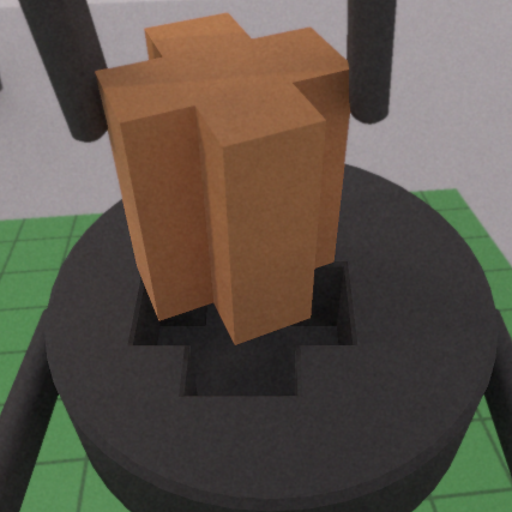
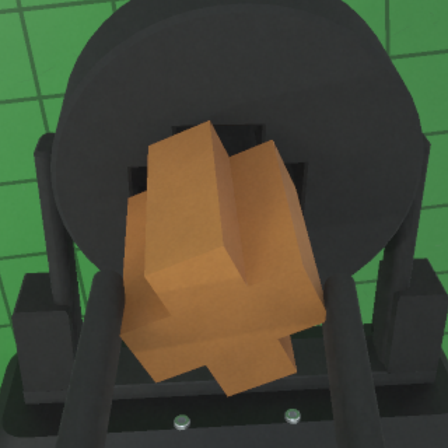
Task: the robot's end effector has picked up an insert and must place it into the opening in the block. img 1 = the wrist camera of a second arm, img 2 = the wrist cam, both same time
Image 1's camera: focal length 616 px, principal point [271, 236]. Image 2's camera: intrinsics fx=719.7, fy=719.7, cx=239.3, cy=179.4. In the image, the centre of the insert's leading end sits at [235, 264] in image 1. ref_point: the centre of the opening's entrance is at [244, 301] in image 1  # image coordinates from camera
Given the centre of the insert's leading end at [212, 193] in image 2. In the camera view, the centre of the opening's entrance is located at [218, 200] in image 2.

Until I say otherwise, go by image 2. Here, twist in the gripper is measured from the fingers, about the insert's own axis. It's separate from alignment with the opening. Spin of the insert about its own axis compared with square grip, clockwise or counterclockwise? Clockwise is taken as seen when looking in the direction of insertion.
counterclockwise

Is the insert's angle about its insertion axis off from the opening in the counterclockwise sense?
Yes.

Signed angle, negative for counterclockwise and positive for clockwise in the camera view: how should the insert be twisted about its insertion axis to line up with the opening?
24°

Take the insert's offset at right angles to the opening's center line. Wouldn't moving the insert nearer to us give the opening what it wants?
No

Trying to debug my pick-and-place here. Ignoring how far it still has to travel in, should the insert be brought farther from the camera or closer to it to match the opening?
Farther

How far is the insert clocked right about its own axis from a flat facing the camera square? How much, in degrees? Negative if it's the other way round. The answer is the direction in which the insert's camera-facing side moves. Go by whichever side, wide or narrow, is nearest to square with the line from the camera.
-20

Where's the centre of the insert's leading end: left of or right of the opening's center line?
left

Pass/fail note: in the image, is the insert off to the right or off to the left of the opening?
Off to the left

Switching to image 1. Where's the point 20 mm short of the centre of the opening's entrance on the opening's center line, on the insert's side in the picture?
[241, 233]

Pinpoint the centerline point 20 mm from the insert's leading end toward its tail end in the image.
[232, 191]

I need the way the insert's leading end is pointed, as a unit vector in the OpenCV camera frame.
[0.00, 0.71, 0.70]

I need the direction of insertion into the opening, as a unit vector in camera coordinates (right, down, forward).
[0.00, 0.71, 0.70]

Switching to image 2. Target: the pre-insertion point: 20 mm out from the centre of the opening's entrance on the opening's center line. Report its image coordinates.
[223, 250]

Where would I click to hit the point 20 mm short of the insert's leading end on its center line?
[217, 244]

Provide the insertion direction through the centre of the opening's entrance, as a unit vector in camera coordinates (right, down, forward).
[-0.08, -0.57, 0.82]

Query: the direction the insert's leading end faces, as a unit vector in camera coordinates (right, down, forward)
[-0.09, -0.56, 0.82]

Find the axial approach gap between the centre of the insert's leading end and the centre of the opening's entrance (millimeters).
5.0

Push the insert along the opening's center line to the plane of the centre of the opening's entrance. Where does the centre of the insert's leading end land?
[211, 181]

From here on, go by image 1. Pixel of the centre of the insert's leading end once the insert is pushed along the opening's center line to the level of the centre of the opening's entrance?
[236, 279]
